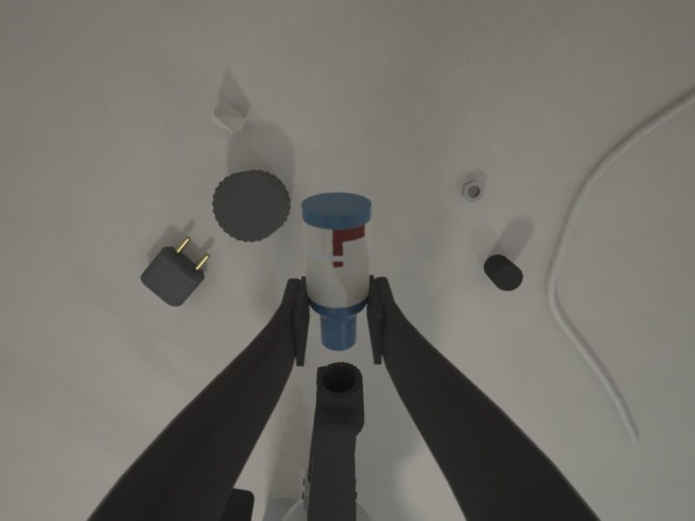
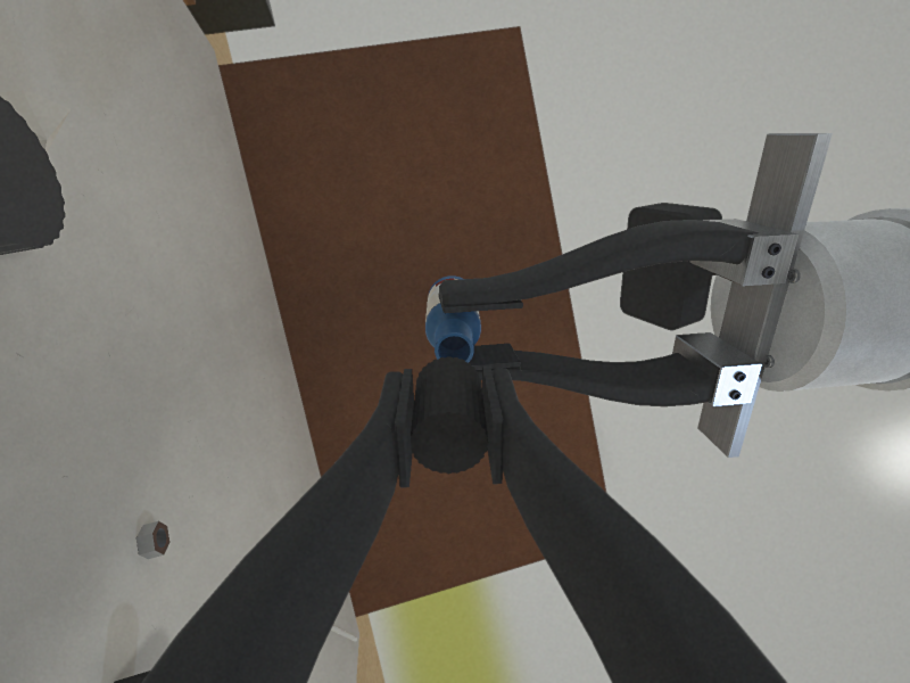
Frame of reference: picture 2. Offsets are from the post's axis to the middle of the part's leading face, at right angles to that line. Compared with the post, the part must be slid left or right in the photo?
Right

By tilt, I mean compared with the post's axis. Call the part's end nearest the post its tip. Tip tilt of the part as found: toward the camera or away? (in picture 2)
As found, the tip is tilted 3° toward the camera.

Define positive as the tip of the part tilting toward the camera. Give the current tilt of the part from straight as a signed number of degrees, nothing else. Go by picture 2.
3

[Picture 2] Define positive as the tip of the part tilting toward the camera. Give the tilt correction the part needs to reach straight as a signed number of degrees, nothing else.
-3
